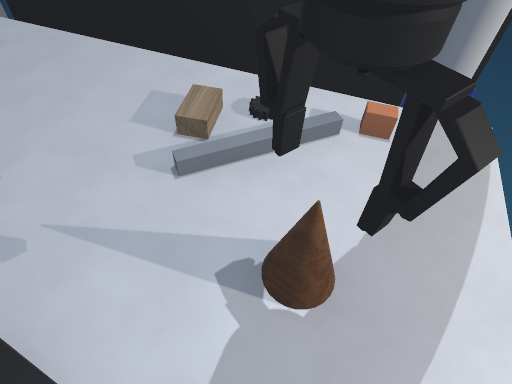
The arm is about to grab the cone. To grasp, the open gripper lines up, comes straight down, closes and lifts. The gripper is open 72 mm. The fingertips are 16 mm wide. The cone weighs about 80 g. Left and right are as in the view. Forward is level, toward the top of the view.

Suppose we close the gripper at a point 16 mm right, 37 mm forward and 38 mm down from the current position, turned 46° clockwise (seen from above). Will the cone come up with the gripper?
No
